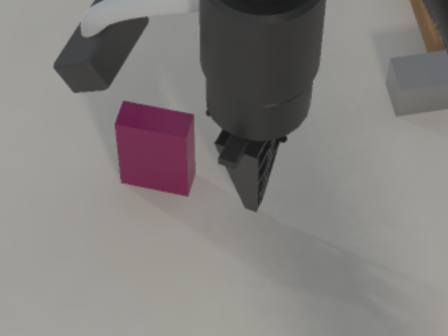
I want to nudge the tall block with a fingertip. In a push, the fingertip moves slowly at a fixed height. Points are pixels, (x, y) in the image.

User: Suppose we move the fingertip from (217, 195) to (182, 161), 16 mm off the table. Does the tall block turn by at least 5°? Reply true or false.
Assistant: true
